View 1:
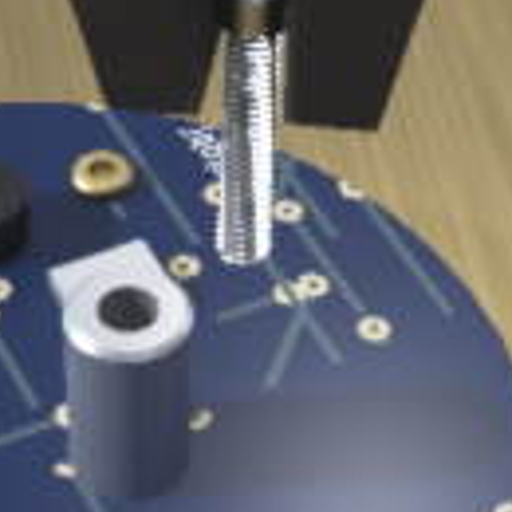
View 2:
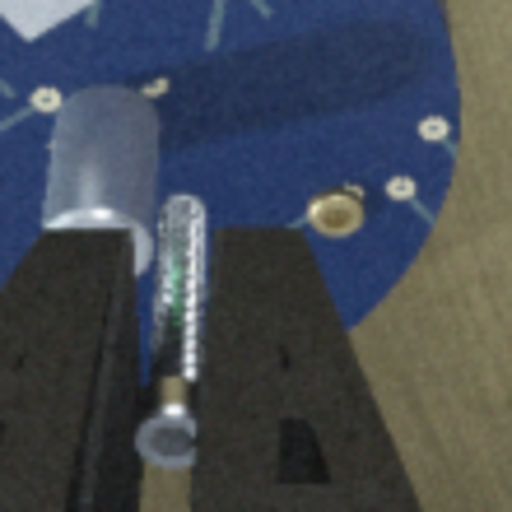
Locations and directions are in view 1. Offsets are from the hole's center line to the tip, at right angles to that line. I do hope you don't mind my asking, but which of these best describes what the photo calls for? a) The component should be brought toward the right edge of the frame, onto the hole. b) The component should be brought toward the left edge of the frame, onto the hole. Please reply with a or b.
b
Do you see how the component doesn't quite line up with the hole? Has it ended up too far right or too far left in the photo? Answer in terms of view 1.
It's ended up too far right.
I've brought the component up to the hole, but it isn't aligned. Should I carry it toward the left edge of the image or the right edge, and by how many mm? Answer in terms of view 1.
The left edge, 6.5 mm
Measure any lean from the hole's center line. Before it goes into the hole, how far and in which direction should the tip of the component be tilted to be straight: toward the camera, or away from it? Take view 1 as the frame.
3° away from the camera
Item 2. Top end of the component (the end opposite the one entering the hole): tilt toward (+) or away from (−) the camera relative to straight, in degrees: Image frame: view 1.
-3°
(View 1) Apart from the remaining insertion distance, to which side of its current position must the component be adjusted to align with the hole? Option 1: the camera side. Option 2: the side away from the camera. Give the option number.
1
